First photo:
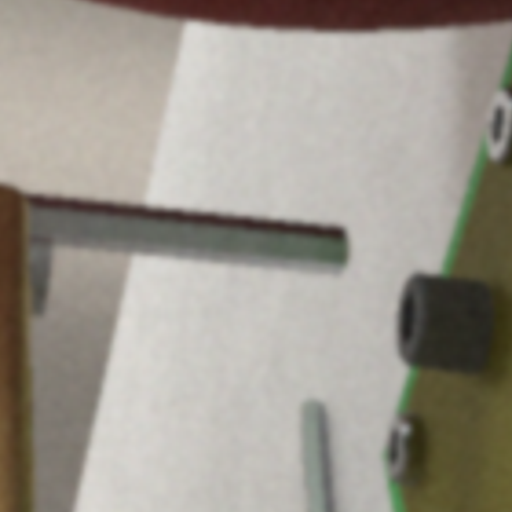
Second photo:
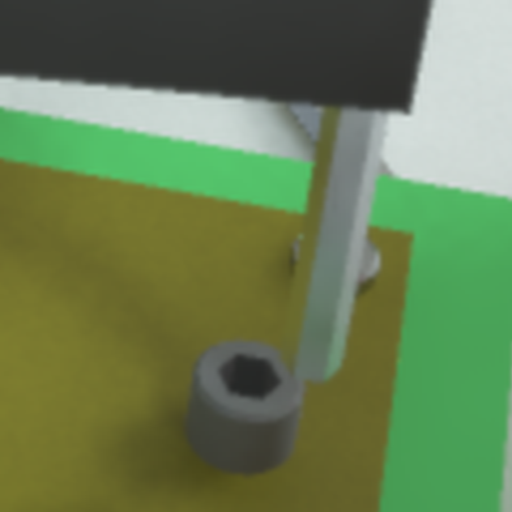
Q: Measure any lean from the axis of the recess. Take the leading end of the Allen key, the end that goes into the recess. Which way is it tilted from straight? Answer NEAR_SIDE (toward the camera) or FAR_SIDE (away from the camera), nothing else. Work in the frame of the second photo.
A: NEAR_SIDE

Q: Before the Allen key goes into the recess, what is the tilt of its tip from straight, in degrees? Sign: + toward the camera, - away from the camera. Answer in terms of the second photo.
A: +2°

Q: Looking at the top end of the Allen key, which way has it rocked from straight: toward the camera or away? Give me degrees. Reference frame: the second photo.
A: Away from the camera, 2°

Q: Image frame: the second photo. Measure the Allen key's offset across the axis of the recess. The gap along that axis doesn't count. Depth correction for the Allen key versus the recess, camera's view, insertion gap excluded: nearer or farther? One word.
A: farther

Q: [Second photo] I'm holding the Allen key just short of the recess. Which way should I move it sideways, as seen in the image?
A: Left.

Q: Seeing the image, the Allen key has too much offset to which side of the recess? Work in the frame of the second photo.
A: The right
